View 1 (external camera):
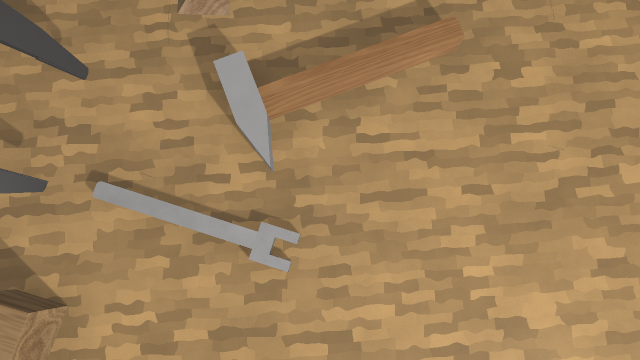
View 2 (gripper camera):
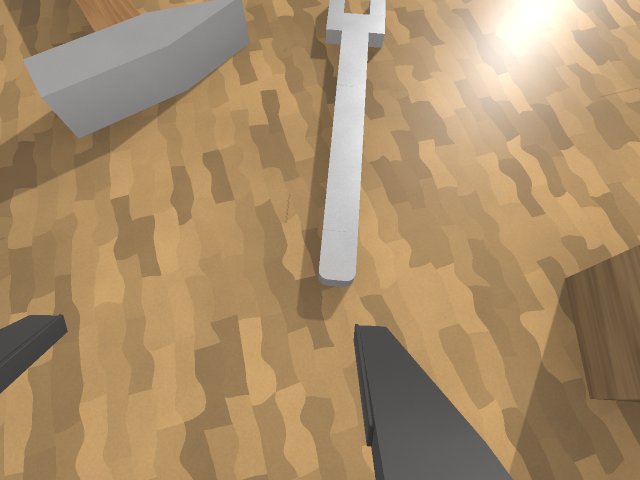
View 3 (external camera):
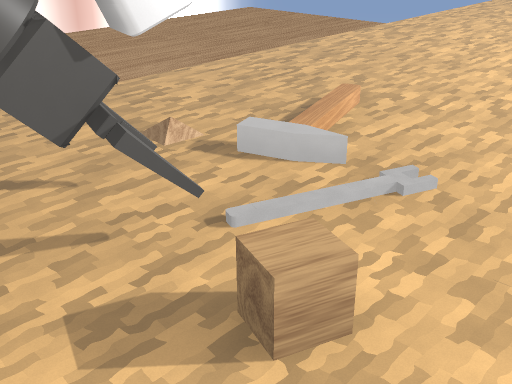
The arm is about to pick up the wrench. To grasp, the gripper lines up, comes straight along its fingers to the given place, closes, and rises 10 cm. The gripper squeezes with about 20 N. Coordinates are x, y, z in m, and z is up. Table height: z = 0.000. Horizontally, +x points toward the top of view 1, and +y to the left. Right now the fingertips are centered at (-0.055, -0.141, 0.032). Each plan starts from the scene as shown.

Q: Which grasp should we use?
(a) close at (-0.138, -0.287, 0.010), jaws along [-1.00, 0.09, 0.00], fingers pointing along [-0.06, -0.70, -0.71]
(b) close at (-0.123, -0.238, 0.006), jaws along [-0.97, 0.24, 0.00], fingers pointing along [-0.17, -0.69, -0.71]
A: (b)

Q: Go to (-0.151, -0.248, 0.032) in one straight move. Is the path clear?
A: Yes.

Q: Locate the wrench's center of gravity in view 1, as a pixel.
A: (203, 223)

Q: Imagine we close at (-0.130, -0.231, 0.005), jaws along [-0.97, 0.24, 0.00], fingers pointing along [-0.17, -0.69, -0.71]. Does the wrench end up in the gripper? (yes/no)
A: yes

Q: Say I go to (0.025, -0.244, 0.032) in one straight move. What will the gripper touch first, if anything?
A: Nothing

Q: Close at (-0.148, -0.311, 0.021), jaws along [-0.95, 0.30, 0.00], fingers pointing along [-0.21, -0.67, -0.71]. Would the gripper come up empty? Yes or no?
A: Yes

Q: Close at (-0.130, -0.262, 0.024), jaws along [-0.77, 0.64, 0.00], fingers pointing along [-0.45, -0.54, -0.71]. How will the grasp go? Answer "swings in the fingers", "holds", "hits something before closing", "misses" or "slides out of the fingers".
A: misses

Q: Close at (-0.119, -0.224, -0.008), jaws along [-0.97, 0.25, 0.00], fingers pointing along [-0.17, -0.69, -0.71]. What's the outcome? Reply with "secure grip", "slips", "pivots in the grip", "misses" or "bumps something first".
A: bumps something first

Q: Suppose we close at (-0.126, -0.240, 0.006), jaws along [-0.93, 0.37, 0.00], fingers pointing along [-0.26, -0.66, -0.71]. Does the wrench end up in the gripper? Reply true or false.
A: true

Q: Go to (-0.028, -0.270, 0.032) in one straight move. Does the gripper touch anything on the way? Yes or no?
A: No

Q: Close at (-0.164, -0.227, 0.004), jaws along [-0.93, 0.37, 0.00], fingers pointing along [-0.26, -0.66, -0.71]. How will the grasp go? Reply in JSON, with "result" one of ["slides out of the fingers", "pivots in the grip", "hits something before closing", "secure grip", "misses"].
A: {"result": "hits something before closing"}
